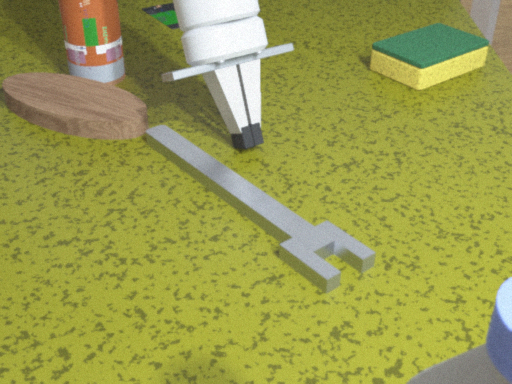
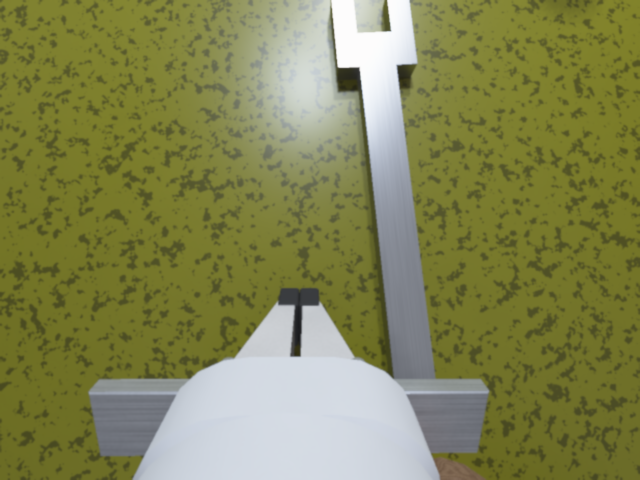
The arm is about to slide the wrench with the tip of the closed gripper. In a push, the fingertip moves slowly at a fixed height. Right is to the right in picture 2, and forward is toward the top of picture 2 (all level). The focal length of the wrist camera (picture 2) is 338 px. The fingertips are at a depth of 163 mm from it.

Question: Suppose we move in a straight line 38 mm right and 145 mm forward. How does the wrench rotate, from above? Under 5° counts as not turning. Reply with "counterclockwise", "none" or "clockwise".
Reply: clockwise
